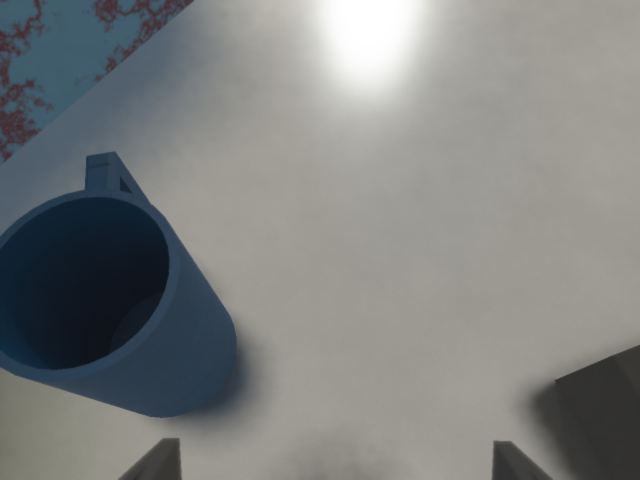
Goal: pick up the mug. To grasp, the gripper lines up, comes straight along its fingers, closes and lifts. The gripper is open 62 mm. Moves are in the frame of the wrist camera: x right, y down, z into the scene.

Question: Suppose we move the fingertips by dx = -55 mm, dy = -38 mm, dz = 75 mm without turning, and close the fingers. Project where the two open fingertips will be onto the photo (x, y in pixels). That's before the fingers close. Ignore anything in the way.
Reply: (89, 256) and (260, 256)

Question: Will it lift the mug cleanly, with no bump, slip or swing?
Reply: Yes.
